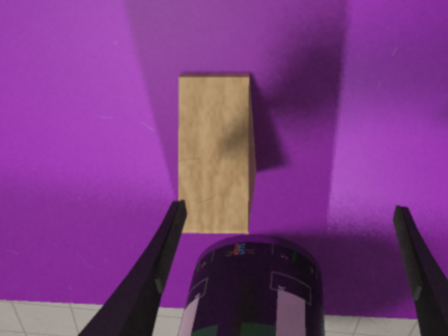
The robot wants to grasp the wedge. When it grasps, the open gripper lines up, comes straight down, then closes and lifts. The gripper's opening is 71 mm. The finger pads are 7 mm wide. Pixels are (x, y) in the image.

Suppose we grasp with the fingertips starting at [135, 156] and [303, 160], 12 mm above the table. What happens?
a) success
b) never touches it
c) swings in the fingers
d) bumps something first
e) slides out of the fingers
a
